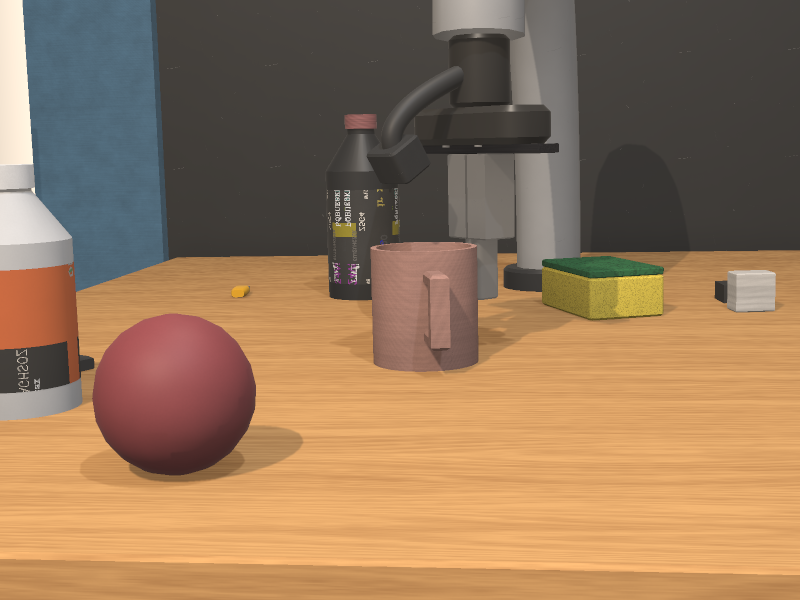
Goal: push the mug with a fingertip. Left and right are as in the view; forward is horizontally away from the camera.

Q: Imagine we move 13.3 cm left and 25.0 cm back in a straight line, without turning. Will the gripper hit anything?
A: Yes.
